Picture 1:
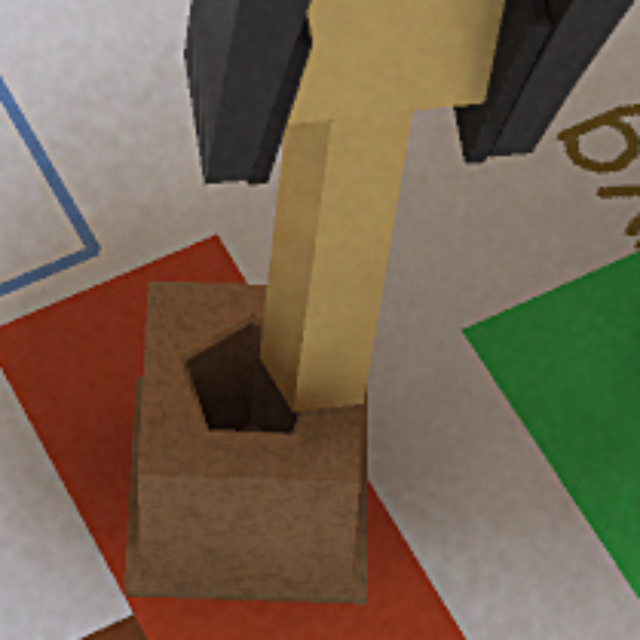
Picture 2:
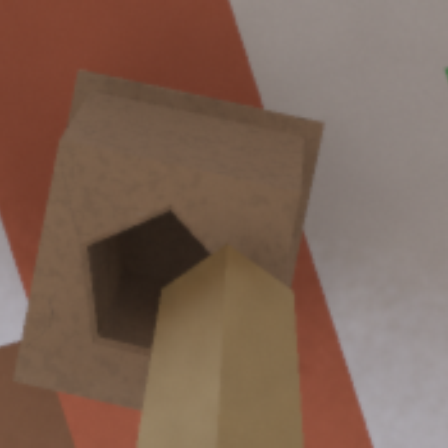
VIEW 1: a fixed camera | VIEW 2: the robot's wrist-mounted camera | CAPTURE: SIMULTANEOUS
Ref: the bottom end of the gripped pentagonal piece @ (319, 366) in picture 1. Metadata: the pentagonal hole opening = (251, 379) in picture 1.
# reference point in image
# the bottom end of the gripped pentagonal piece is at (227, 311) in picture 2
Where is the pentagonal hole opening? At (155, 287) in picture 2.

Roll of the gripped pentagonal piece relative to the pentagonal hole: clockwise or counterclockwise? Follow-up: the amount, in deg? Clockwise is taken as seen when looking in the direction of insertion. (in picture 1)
counterclockwise, 11°
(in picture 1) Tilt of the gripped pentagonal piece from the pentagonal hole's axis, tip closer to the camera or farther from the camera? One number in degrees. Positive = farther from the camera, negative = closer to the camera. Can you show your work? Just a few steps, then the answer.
If it were straight, the gripped pentagonal piece would be seen about 31° from end-on
It's seen about 32° from end-on
Its tail end leans 32 - 31 = 1° farther from the camera, so its tip points closer to the camera
=> -1
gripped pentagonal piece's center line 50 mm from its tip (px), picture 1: (354, 115)
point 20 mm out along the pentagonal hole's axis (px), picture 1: (254, 287)
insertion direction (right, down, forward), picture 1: [0.00, 0.62, 0.78]
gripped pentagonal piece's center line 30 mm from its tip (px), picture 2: (222, 423)
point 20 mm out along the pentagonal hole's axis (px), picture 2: (135, 352)
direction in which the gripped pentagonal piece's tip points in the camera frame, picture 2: [0.07, -0.07, 0.99]
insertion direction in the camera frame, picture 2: [0.11, -0.06, 0.99]
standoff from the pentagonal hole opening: 3.0 mm
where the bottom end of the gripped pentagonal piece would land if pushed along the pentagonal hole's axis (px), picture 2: (229, 302)
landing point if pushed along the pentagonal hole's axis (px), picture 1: (318, 379)
